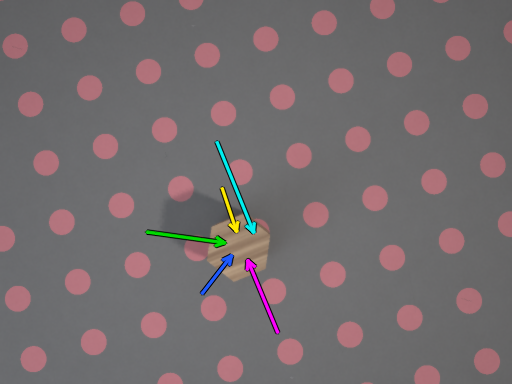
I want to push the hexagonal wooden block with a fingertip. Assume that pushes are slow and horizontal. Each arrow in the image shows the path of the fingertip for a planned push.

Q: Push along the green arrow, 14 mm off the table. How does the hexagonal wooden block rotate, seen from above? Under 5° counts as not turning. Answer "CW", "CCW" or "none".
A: none

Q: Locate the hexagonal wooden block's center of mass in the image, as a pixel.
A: (239, 244)
